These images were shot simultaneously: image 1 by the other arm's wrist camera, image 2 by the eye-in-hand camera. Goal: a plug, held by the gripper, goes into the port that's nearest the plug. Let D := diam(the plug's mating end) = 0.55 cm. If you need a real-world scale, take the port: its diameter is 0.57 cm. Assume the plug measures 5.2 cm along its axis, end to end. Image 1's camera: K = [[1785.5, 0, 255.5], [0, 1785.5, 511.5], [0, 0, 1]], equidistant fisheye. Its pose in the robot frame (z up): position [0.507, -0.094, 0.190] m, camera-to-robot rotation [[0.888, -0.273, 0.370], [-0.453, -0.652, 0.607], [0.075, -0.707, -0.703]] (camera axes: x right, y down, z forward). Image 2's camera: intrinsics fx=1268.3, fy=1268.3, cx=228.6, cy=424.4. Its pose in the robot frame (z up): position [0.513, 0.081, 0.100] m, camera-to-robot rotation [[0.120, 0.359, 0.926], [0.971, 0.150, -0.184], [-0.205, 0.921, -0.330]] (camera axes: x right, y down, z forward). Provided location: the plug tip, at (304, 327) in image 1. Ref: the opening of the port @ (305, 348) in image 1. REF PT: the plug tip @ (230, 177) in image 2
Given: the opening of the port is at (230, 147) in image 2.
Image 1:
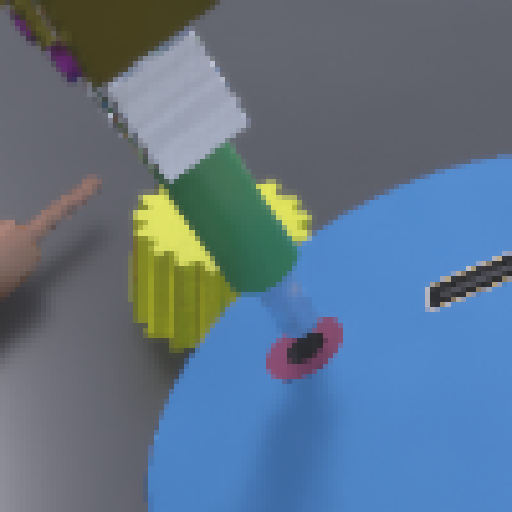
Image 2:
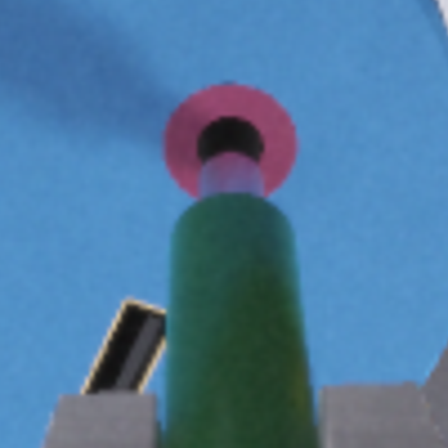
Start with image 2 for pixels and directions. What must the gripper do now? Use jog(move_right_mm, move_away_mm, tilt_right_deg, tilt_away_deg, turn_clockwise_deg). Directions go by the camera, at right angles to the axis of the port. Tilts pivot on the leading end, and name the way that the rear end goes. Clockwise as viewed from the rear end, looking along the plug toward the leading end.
jog(0.1, -1.4, 0, 0, 0)
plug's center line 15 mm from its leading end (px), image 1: (249, 245)
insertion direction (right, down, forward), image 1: [0.48, 0.63, 0.61]
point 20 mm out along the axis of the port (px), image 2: (234, 277)
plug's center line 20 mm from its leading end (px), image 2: (235, 315)
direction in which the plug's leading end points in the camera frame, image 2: [-0.02, -0.64, 0.77]
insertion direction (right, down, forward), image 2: [-0.02, -0.64, 0.77]
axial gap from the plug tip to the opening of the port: 3 mm
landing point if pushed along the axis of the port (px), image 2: (229, 162)
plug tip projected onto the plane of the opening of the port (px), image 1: (314, 341)
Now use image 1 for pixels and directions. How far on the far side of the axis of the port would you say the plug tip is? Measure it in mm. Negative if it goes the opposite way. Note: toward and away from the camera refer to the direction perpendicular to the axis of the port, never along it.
0
